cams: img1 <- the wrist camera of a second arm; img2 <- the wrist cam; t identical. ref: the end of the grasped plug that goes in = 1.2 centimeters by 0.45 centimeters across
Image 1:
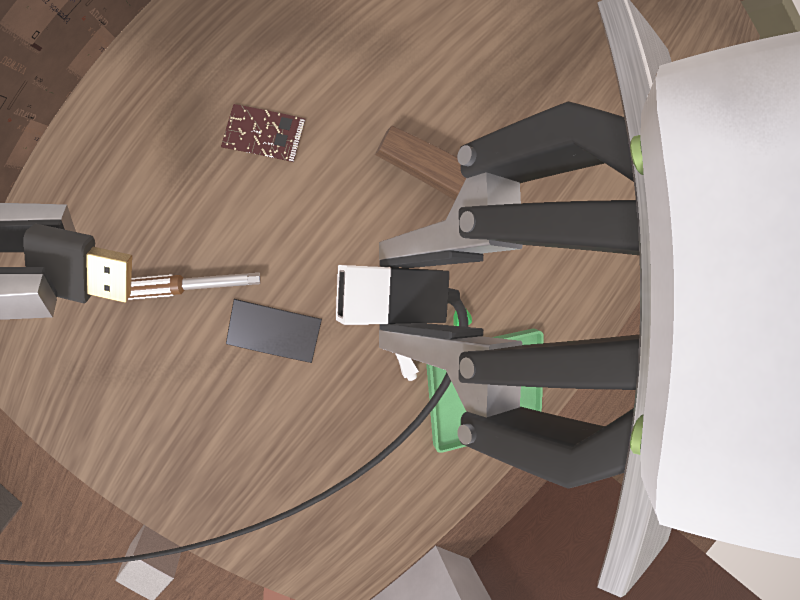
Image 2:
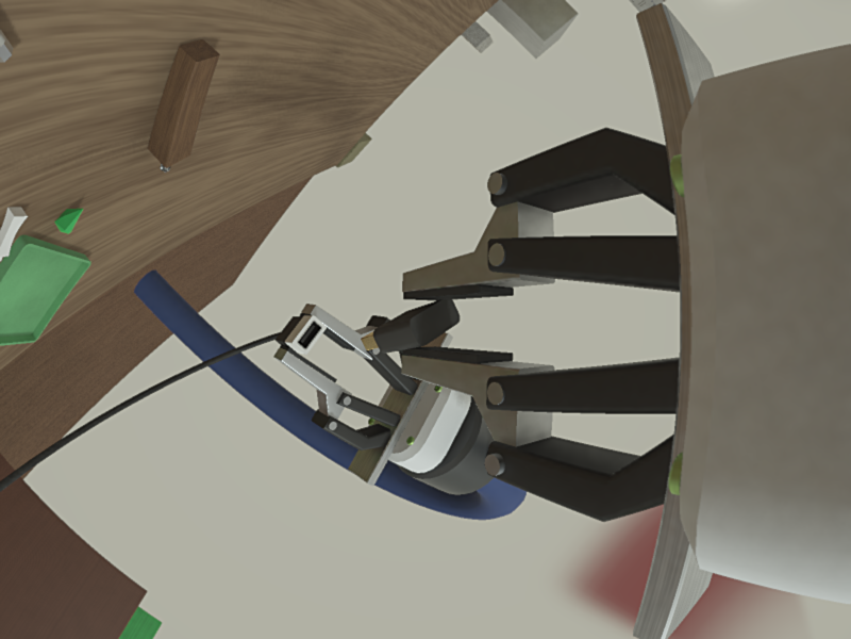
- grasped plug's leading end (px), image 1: (129, 279)
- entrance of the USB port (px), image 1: (341, 294)
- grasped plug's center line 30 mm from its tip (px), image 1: (36, 258)
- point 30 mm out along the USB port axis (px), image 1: (234, 292)
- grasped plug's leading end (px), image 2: (376, 336)
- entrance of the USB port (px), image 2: (309, 335)
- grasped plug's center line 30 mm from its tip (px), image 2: (433, 321)
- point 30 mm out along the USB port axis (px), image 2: (334, 337)
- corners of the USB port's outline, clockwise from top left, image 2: (313, 320), (321, 327), (305, 349), (297, 342)
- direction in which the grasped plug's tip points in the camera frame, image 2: [-0.60, 0.18, 0.78]
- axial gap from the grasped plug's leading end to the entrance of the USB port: 58.9 mm
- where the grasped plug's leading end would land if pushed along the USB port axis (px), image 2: (317, 332)
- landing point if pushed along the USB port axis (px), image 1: (343, 283)
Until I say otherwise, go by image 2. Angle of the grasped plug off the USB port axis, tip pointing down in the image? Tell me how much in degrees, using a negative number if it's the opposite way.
10
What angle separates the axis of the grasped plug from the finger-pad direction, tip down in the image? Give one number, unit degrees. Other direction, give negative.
10
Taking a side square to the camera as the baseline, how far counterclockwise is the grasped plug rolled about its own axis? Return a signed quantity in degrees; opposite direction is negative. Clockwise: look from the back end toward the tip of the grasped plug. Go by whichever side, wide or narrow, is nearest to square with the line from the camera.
13
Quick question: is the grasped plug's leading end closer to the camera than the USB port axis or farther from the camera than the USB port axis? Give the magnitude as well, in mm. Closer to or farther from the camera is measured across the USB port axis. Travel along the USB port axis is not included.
farther, 3.5 mm
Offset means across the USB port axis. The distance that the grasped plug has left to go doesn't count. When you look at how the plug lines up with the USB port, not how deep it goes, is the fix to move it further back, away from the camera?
No
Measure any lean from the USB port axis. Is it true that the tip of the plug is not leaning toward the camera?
No
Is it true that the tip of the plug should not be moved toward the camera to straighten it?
Yes
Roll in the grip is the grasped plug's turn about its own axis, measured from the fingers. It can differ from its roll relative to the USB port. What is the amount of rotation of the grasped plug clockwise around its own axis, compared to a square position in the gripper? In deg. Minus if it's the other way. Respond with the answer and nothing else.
-25
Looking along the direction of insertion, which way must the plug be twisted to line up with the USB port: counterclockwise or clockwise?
counterclockwise
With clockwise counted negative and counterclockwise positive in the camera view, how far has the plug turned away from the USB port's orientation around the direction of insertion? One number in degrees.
-26°
